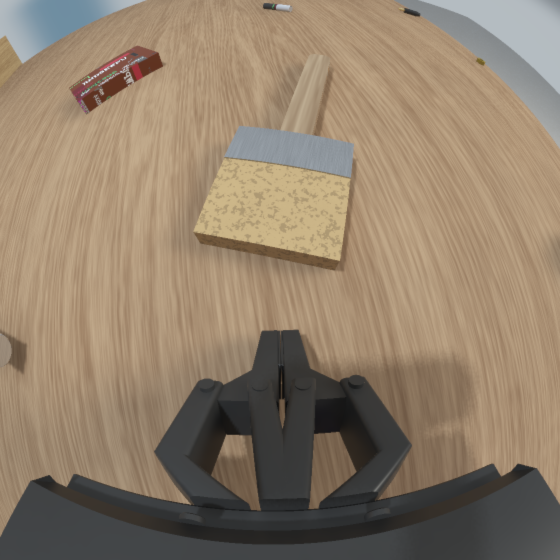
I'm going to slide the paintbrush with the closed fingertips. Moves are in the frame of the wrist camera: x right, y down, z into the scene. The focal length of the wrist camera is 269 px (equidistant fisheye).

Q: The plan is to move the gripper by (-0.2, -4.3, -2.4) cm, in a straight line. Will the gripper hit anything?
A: No

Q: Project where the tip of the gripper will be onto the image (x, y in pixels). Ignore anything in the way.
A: (275, 227)

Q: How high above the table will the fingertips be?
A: 4.1 cm

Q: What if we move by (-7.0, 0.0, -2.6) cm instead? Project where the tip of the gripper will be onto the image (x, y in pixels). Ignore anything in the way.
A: (90, 353)

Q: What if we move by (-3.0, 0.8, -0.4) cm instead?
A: (205, 367)

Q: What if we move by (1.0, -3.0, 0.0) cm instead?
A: (307, 271)

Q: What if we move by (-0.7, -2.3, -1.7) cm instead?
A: (260, 292)
